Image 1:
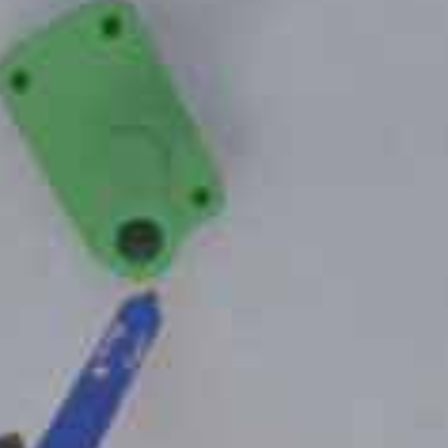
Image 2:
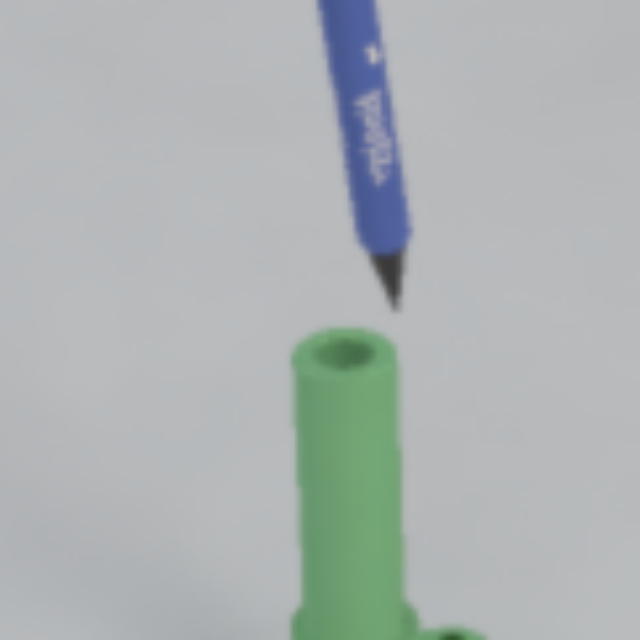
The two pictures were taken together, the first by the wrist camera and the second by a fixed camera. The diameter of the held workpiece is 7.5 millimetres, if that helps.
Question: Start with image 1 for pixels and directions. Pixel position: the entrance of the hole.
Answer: (139, 241)
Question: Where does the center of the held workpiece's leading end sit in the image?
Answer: (154, 291)
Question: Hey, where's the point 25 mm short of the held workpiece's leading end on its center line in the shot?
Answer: (127, 340)
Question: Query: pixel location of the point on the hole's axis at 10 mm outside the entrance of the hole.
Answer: (142, 260)
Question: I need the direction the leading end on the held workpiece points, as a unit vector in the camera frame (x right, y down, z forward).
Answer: [0.24, -0.47, 0.85]
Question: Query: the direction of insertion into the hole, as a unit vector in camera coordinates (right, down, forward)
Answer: [0.00, -0.51, 0.86]
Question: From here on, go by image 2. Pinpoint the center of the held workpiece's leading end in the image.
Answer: (396, 309)
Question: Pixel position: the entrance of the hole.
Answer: (344, 352)
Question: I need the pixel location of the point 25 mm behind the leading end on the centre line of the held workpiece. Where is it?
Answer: (374, 173)
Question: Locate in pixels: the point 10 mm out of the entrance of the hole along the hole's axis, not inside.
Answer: (342, 289)
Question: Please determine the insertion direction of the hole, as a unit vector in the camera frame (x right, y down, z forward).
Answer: [0.04, 0.85, 0.52]
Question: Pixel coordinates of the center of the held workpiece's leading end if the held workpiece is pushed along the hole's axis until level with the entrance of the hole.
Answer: (397, 349)
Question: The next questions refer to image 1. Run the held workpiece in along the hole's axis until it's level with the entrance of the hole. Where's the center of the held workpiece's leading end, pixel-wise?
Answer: (152, 278)
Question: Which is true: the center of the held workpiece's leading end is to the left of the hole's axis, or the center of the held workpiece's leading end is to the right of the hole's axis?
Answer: Right
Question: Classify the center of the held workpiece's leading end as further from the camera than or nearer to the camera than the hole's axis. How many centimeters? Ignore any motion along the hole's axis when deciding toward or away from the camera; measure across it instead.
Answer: 0.73 cm further
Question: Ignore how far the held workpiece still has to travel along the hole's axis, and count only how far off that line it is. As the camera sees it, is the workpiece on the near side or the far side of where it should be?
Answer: the far side
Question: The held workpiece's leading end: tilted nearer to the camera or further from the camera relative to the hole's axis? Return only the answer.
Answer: Further
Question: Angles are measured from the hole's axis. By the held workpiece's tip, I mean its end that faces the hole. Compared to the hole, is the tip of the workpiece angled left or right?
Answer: Right.
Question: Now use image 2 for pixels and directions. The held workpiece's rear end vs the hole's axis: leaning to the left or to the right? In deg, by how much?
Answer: 6° left
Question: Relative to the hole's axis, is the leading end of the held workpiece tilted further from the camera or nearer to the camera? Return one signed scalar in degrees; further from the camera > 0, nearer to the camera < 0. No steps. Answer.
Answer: 13
